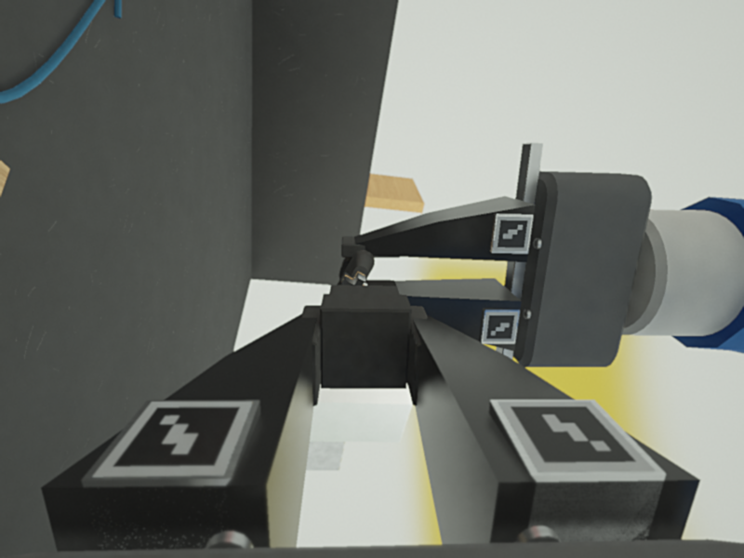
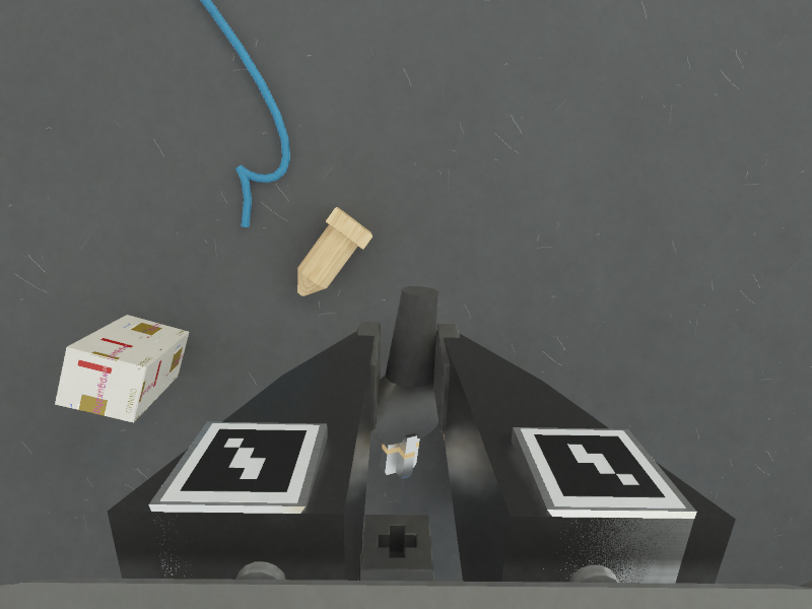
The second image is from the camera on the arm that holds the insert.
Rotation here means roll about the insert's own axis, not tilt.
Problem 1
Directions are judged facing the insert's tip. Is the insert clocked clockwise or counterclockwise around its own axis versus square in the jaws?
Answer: clockwise
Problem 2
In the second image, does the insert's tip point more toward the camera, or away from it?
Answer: away
